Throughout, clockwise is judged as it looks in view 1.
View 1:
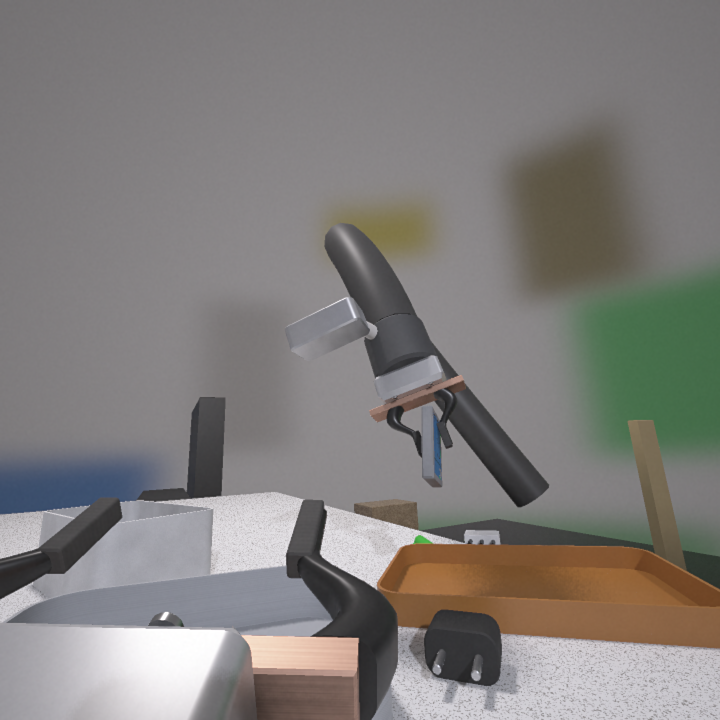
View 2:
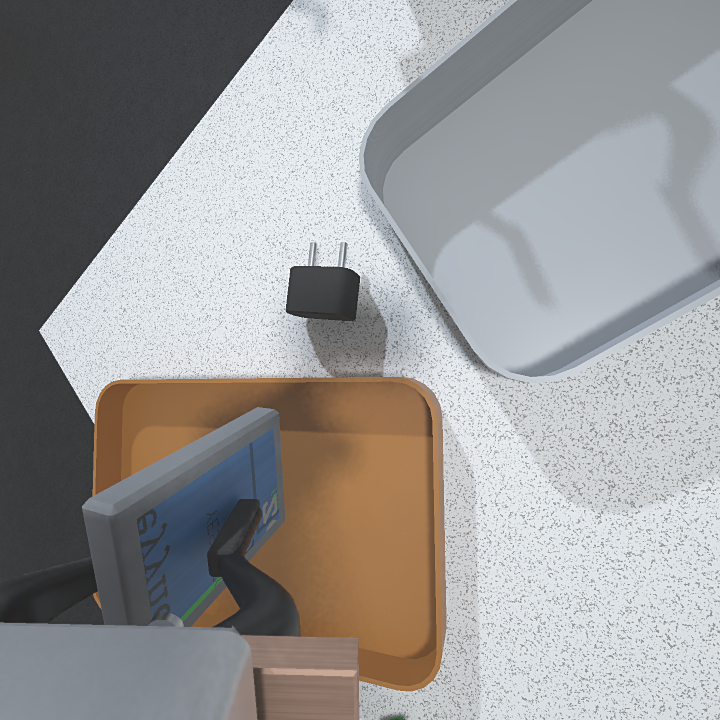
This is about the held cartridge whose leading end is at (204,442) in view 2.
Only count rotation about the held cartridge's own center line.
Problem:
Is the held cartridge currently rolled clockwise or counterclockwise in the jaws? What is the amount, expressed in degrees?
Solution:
Clockwise, 18 deg

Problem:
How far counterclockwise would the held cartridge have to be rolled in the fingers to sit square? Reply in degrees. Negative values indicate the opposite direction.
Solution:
+18
